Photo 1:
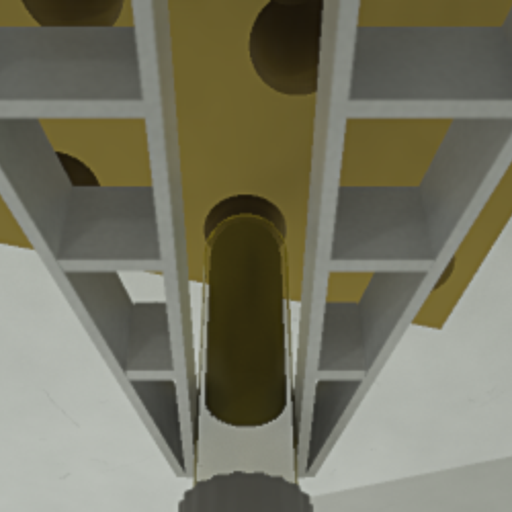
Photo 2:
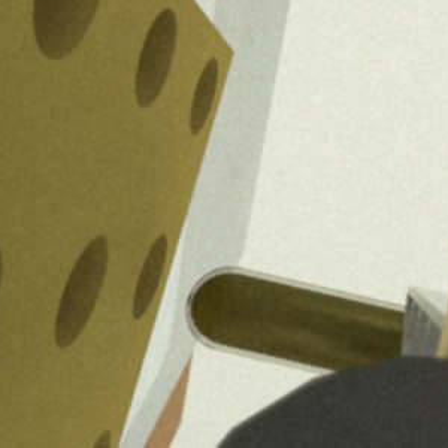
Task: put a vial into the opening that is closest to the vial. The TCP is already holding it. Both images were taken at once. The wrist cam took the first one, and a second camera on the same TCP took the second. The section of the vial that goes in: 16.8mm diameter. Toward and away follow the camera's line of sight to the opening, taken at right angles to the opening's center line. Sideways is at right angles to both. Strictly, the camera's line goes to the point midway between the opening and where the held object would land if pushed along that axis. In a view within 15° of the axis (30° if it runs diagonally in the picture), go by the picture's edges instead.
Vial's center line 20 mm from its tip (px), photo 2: (282, 320)
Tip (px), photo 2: (189, 298)
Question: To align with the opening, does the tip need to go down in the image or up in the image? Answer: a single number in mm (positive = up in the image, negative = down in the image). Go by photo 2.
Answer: 2.7
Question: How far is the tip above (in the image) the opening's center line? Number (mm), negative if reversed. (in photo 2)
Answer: -2.7
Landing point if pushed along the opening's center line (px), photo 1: (245, 200)
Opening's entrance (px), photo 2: (150, 276)
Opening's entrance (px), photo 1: (245, 230)
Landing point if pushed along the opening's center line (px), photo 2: (138, 287)
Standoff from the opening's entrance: 10.9 mm
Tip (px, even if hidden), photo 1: (245, 232)
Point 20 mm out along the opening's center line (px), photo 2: (240, 297)
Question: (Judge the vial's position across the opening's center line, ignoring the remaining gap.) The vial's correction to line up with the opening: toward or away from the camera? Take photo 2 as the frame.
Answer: Away
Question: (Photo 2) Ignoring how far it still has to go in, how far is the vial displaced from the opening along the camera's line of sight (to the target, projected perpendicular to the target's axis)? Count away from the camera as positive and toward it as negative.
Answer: -7.3 mm
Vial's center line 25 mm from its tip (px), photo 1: (245, 316)
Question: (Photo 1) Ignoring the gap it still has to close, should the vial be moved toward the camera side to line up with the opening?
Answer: No
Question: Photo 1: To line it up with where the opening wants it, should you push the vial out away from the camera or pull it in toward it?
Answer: Push out
